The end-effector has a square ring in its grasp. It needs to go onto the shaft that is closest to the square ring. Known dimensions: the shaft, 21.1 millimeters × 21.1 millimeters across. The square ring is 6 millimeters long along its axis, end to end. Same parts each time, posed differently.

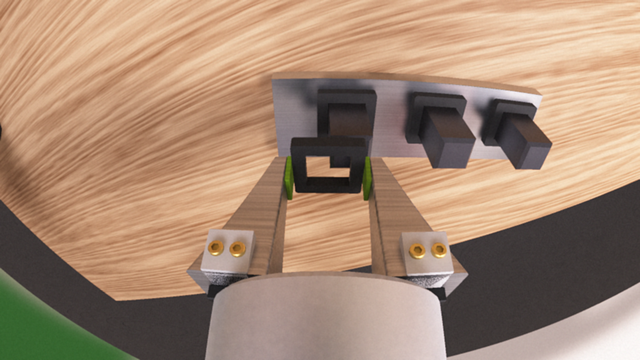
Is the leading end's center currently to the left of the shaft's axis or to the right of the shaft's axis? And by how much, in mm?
11.7 mm left
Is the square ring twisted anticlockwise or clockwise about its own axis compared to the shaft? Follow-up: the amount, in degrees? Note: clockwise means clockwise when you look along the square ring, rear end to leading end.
1 degree anticlockwise
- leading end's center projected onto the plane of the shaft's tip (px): (328, 157)
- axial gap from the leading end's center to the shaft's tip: 4.4 mm

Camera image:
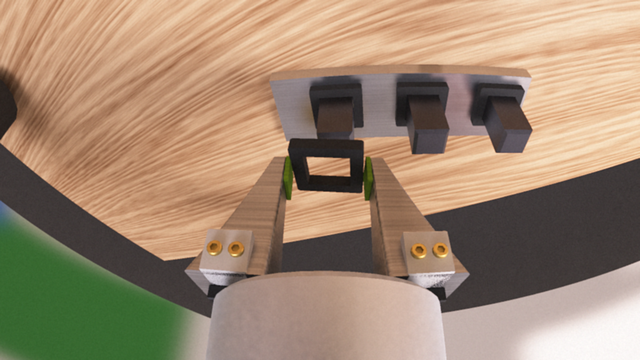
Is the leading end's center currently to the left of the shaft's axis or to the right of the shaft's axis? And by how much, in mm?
3.4 mm left
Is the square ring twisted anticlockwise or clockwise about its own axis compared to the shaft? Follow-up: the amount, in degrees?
2 degrees clockwise
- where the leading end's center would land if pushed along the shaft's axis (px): (331, 124)
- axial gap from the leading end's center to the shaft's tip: 28.4 mm
